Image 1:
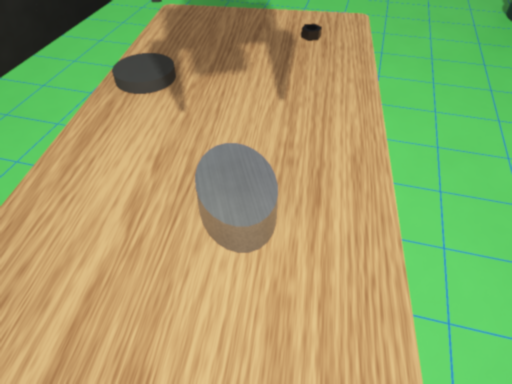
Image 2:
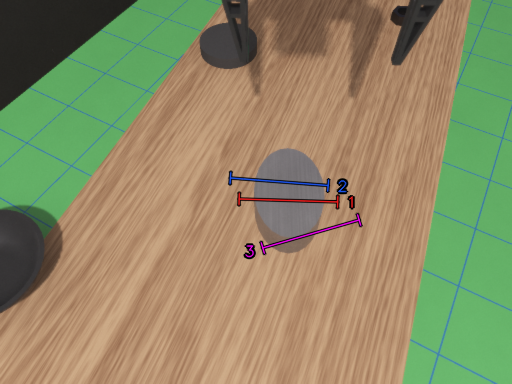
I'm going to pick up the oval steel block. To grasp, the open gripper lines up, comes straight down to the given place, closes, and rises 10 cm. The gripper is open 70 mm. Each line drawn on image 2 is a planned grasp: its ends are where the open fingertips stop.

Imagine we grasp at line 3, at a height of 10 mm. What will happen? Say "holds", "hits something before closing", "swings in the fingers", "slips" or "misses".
slips
